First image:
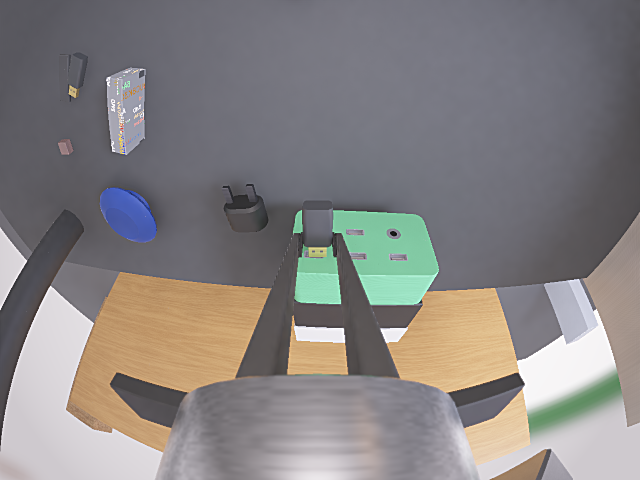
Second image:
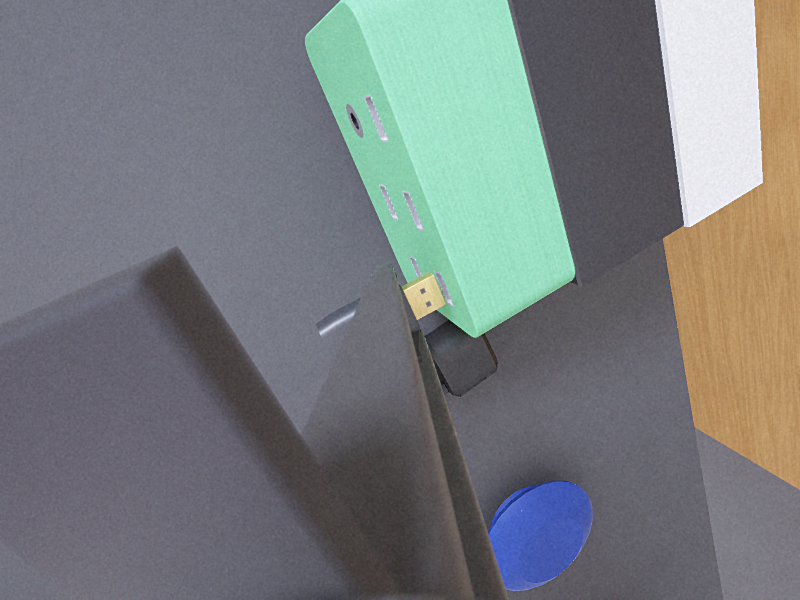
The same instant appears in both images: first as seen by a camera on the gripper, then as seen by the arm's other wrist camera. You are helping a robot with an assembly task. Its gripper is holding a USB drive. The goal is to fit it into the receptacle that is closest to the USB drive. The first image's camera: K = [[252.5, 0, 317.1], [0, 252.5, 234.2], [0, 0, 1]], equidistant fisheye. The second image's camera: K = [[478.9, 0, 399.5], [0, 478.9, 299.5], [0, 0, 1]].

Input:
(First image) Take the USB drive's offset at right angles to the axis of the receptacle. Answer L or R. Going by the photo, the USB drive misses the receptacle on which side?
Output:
R

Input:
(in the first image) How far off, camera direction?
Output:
2.3 mm too close to the camera.

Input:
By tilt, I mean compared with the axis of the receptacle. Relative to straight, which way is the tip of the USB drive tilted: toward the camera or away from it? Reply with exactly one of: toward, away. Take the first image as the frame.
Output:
toward

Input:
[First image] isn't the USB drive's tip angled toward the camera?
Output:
yes

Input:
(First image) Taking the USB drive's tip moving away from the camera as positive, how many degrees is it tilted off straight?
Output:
-3°
